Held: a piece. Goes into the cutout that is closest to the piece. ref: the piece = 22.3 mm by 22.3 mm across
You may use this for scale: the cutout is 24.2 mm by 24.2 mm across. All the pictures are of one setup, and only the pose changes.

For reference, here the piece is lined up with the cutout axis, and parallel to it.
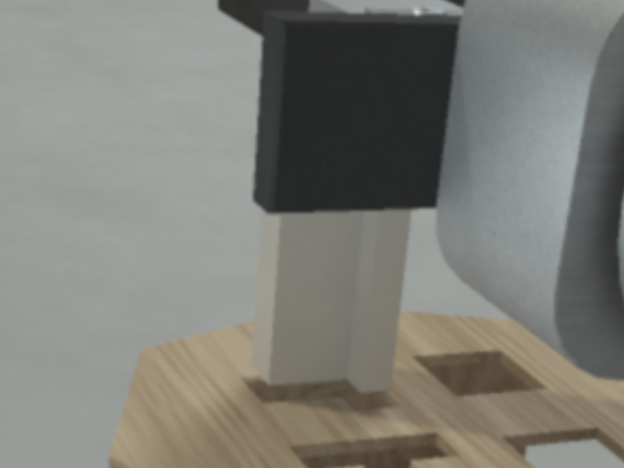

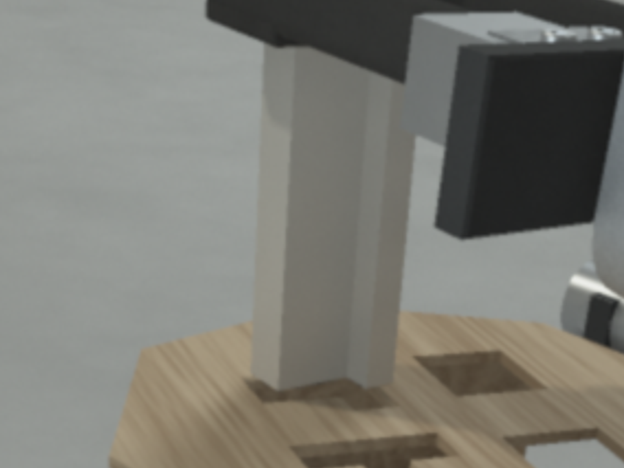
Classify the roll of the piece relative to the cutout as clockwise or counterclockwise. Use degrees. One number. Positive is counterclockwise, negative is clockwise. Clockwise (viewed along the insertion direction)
13
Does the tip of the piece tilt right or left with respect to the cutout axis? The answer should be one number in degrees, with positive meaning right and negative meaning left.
1
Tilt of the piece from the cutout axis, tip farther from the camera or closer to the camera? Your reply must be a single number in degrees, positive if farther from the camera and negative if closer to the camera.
0
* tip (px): (312,376)

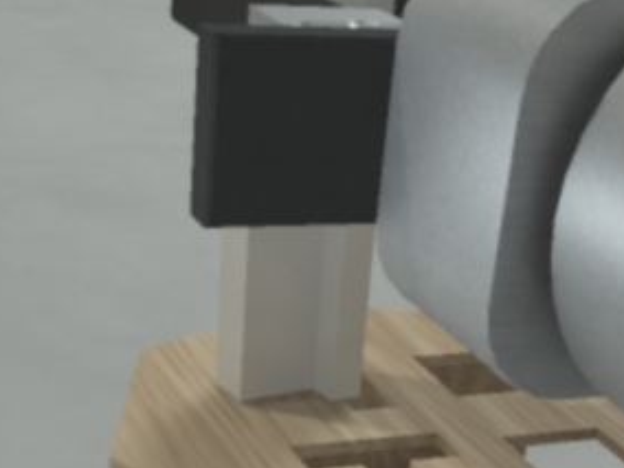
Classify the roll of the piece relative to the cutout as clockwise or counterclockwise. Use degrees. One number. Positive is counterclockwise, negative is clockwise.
10
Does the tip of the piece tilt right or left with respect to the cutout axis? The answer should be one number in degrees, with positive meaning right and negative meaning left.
1
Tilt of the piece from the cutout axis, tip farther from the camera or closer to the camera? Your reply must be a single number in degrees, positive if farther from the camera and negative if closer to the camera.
0
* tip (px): (278,386)

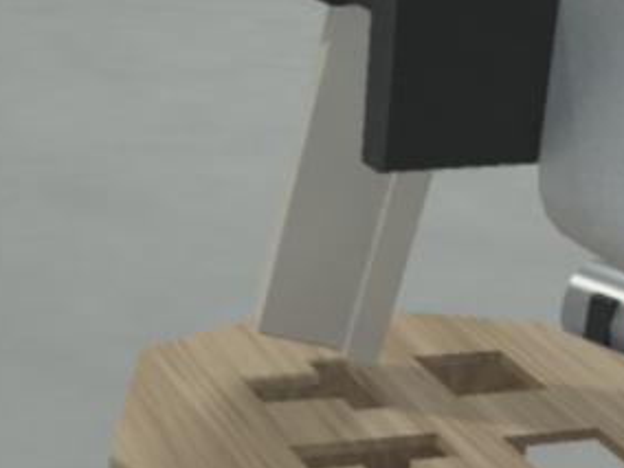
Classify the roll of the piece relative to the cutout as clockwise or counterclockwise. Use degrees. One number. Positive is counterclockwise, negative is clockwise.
-14
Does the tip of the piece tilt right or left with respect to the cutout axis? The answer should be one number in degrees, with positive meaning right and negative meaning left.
-10
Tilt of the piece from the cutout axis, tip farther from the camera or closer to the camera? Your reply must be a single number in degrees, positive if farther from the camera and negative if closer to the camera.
-4
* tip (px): (310,338)

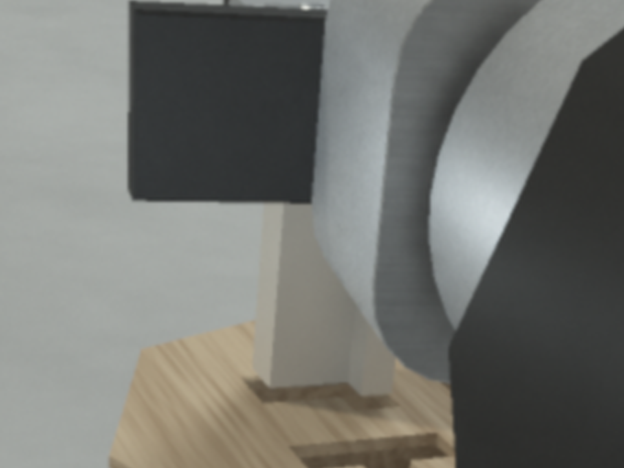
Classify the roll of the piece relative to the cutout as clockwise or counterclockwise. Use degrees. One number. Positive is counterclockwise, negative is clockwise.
0
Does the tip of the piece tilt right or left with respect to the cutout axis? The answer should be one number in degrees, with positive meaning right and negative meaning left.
0
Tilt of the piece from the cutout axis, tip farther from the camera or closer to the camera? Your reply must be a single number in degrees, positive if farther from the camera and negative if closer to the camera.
0
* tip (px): (314,378)

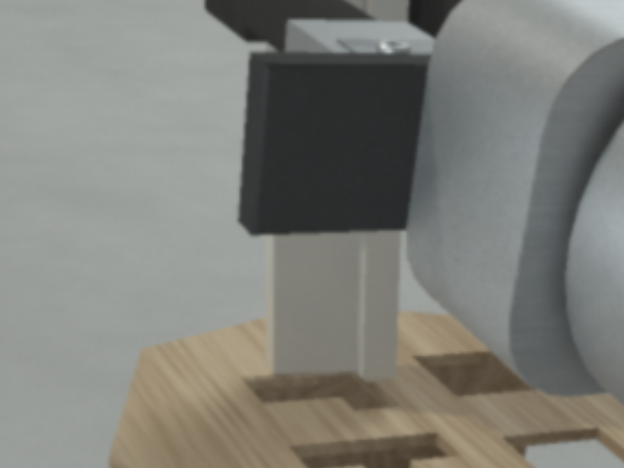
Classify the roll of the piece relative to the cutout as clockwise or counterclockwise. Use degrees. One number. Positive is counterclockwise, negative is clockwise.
-12
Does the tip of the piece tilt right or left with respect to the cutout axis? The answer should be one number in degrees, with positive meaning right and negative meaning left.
4
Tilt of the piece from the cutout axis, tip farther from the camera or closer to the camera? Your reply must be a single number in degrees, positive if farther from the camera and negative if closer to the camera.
-9
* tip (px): (327,370)

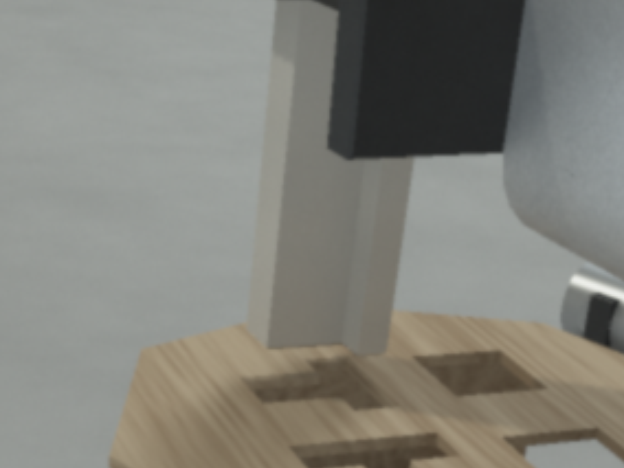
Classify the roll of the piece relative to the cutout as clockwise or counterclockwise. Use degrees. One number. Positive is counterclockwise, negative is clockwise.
4
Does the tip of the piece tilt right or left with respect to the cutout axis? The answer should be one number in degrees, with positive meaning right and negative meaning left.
-2
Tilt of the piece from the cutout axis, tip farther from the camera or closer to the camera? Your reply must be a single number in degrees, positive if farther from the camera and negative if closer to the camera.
-1
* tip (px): (308,338)

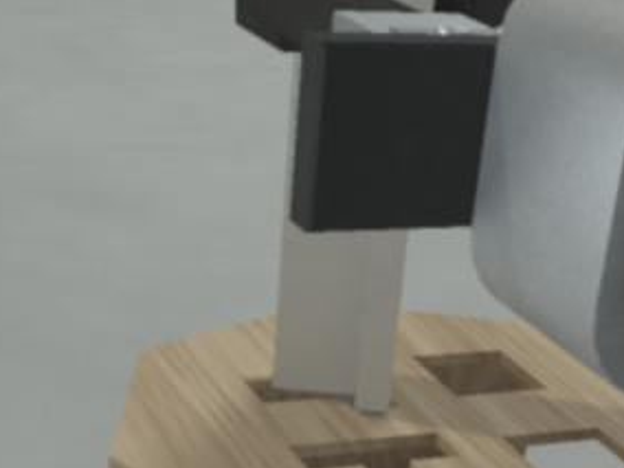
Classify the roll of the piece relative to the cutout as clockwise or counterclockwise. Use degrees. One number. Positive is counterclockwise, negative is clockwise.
-25
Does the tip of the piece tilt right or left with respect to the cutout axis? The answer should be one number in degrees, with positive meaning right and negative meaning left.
0
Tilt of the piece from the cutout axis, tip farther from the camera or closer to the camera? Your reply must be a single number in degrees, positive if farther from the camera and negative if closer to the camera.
0
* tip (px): (331,386)
